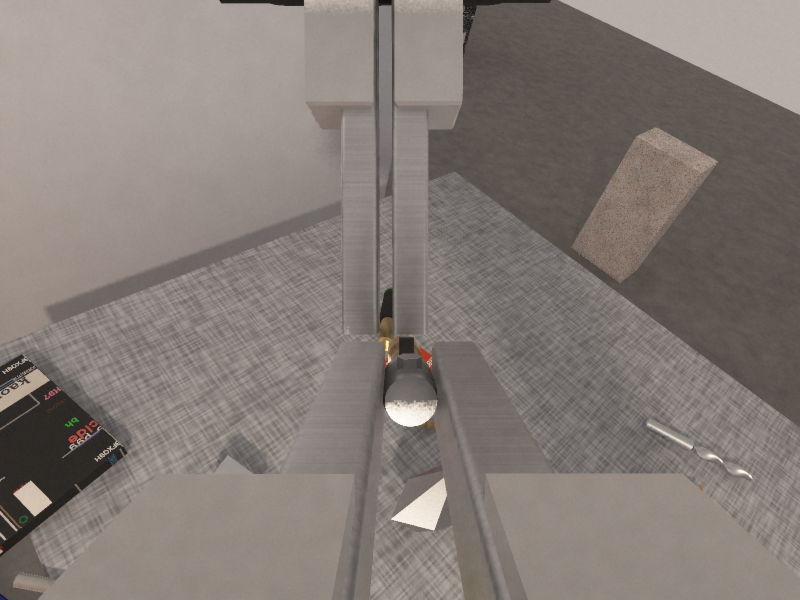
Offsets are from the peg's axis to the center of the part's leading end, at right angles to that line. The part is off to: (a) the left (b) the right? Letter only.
b

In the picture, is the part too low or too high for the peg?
It's too low in the picture.

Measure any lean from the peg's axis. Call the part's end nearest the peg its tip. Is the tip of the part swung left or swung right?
It's swung left.

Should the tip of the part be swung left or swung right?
It should be swung right.

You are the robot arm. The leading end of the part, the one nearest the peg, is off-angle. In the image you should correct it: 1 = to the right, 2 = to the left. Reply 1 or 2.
1
